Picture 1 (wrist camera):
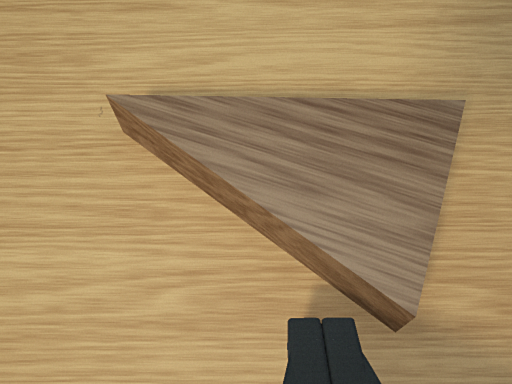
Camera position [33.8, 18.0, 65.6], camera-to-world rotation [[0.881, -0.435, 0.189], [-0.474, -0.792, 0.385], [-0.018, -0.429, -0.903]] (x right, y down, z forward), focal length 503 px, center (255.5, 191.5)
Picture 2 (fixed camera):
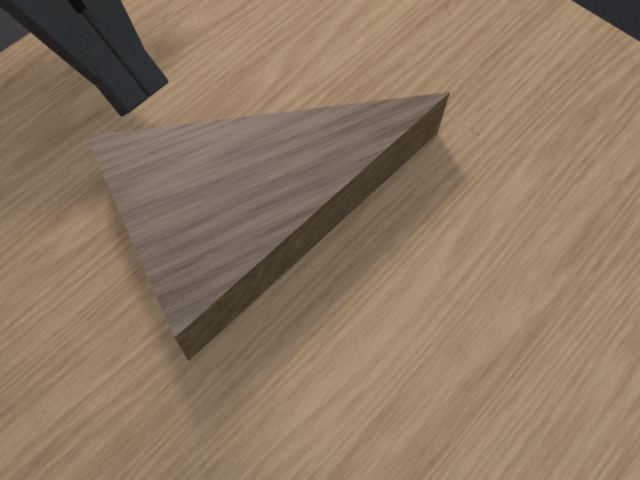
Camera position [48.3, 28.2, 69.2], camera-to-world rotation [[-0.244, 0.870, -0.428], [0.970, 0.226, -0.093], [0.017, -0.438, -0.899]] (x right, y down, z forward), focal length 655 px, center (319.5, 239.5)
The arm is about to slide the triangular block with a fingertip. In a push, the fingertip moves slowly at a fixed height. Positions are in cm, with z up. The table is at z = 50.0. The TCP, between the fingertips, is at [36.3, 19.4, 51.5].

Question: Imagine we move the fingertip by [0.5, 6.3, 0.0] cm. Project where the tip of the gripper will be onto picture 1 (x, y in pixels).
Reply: [232, 151]

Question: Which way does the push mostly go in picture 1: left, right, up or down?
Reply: up

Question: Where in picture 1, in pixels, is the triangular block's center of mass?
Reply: [318, 177]

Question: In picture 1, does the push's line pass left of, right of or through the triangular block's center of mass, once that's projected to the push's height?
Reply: Left of it

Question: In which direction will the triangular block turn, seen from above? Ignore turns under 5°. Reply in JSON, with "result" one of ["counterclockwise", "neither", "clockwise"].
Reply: {"result": "clockwise"}
